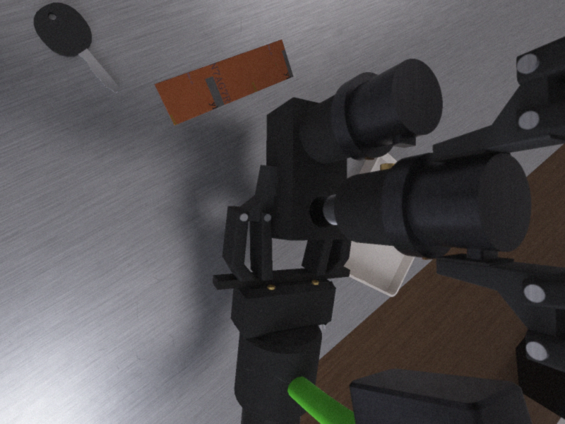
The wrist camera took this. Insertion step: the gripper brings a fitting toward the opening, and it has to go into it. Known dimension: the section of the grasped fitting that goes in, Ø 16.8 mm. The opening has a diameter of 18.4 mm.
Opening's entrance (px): (323, 211)
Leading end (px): (334, 209)
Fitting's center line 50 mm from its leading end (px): (410, 206)
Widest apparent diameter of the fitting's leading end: 29 px
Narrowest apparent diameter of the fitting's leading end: 23 px
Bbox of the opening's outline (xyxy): [310, 195, 335, 227]
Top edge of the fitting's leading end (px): (334, 195)
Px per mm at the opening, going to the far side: 1.4
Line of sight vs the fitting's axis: 38 degrees
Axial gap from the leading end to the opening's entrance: 11.0 mm
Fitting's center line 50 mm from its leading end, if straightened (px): (410, 206)
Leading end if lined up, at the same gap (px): (334, 211)
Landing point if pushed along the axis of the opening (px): (323, 210)

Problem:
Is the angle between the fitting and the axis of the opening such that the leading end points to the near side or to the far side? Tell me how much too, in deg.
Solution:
0 degrees

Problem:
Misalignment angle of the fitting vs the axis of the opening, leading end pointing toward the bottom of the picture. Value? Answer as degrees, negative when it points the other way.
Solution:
0
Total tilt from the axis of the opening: 0 degrees
